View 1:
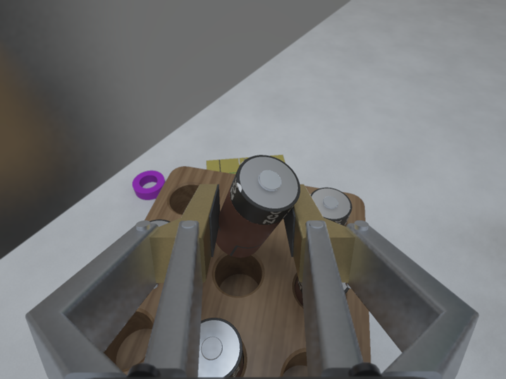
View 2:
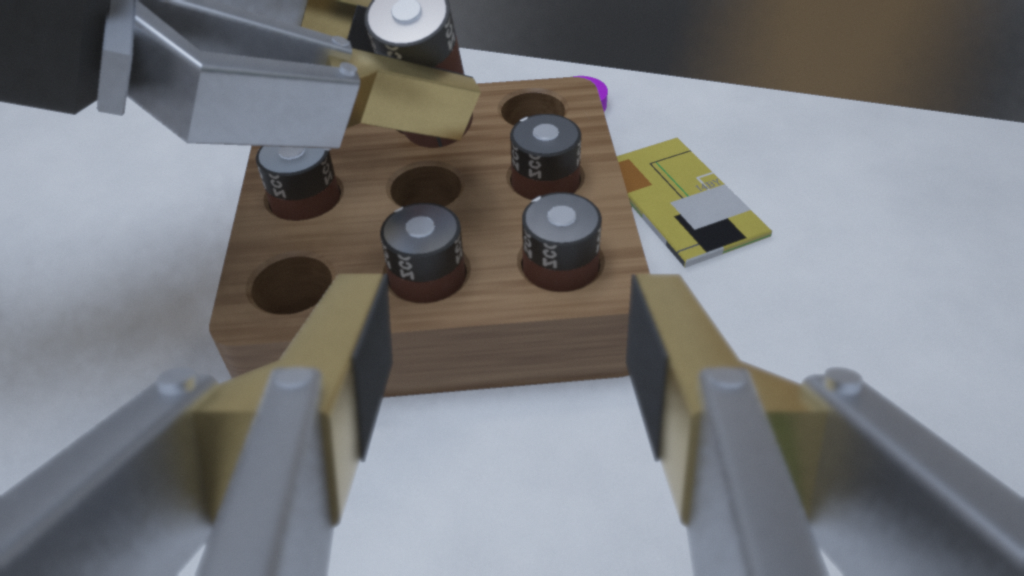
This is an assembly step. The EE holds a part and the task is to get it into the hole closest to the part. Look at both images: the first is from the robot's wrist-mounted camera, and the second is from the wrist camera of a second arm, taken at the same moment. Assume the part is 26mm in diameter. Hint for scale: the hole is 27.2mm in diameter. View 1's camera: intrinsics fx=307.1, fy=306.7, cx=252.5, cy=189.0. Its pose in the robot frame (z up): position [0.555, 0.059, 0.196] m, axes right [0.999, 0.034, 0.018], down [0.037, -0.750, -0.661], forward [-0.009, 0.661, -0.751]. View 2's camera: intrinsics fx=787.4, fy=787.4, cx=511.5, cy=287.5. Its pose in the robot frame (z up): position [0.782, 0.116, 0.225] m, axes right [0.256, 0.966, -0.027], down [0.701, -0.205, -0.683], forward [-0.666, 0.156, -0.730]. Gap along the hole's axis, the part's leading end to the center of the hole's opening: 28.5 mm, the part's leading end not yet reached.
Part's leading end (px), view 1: (238, 233)
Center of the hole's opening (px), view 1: (238, 271)
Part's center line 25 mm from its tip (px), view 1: (251, 211)
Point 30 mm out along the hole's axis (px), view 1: (237, 244)
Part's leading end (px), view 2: (437, 118)
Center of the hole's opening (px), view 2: (425, 185)
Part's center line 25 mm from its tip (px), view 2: (423, 70)
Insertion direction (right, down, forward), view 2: [0.03, 0.68, 0.73]
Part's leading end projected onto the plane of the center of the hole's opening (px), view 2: (444, 181)
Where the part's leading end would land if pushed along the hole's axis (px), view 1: (239, 260)

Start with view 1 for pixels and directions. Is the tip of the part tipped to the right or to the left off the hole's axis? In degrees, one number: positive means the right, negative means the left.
-14

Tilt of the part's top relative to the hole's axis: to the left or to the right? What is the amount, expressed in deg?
14° right

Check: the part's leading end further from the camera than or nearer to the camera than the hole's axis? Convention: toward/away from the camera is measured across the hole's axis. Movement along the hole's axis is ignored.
Further

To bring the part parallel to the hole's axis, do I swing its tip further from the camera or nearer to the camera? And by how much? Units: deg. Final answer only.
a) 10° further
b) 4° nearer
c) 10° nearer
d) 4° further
c

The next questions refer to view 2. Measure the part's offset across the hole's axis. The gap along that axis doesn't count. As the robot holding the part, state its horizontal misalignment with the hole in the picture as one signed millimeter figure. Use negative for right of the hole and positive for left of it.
-7.2 mm

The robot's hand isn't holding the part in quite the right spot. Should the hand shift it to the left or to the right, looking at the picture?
It should shift it to the left.
